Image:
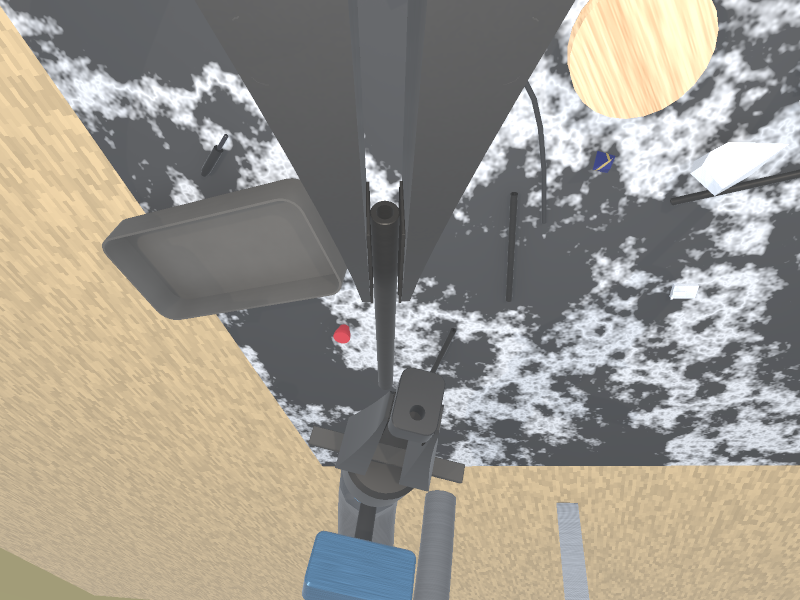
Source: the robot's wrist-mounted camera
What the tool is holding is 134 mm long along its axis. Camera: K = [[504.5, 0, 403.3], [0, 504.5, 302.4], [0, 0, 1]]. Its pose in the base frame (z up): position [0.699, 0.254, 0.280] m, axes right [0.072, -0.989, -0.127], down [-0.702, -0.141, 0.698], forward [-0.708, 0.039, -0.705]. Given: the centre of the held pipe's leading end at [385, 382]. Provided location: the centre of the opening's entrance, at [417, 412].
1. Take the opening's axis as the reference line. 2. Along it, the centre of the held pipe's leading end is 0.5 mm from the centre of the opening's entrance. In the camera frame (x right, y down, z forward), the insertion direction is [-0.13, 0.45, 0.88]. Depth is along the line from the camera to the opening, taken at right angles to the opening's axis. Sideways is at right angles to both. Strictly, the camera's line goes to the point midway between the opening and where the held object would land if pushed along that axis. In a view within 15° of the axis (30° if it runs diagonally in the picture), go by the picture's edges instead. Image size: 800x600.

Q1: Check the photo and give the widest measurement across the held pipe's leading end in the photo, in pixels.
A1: 15 px

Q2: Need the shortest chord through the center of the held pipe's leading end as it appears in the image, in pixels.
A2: 14 px

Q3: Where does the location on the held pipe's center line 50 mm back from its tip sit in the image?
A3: [385, 344]

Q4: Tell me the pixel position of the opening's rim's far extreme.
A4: [420, 405]

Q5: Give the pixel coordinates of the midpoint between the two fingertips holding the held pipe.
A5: [385, 279]

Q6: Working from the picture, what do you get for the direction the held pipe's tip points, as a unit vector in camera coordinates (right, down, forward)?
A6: [-0.03, 0.44, 0.90]

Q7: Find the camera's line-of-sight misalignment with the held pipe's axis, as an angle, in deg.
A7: 17°

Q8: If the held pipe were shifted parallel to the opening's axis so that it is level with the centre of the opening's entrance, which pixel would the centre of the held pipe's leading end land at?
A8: [385, 383]

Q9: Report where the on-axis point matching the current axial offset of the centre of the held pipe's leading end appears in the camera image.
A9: [417, 412]

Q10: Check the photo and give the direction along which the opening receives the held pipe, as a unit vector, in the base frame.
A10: [-0.95, 0.10, -0.29]

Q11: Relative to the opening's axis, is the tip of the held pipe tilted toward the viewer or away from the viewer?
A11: Away

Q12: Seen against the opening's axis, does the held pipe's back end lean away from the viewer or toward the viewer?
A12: Toward

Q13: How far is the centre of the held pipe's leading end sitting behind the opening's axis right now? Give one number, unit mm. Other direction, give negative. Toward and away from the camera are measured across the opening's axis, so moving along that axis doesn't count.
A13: 6.7

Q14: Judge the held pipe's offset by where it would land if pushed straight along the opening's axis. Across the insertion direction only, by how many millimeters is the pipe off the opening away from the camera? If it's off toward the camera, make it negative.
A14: +6.7 mm

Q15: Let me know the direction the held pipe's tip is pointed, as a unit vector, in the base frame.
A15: [-0.95, 0.00, -0.32]

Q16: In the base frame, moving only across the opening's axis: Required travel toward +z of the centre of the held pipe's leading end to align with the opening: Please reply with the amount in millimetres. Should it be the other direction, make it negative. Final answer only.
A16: 10.3

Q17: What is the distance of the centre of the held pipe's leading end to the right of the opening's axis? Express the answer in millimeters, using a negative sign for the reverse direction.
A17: -19.2

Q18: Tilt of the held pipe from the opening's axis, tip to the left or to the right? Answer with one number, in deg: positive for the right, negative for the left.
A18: 5

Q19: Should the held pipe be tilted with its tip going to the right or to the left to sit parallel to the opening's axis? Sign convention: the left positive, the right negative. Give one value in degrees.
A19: 5
